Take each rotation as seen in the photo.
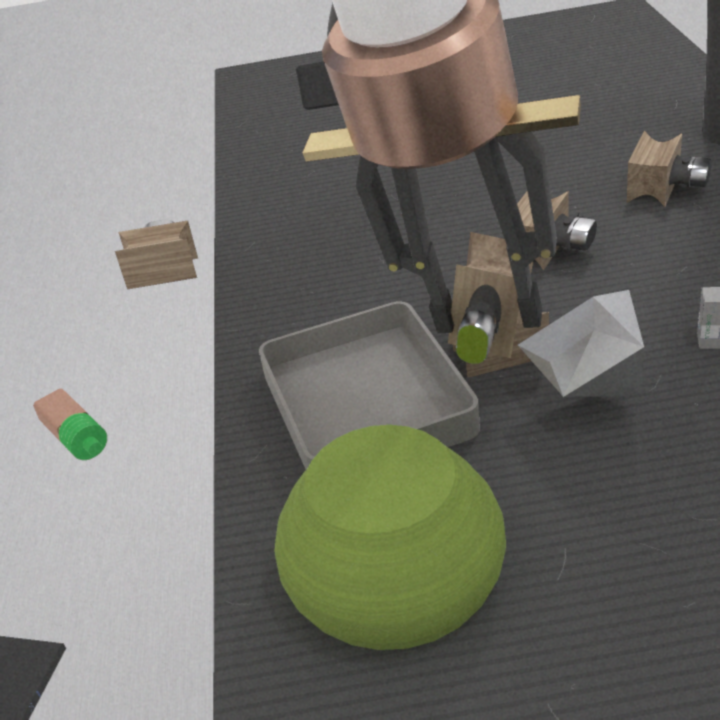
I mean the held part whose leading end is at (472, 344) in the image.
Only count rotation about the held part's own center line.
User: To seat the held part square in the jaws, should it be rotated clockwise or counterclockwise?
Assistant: Counterclockwise
